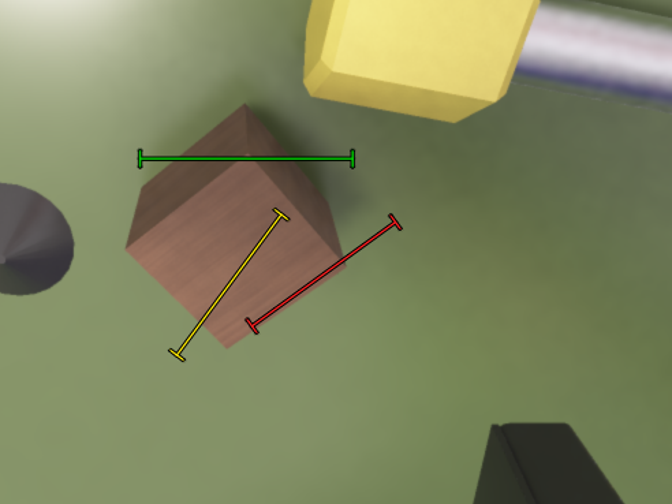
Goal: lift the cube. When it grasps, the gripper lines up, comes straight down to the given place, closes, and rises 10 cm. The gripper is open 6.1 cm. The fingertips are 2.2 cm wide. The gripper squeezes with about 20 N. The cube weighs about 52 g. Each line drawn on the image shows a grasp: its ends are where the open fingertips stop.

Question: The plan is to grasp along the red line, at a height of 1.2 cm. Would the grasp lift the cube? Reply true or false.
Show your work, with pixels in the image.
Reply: Open fingertips: (252, 326) and (395, 222)
Way in: clear.
Between the pads: nothing. They close 0.4 cm to the side of it.
Answer: false
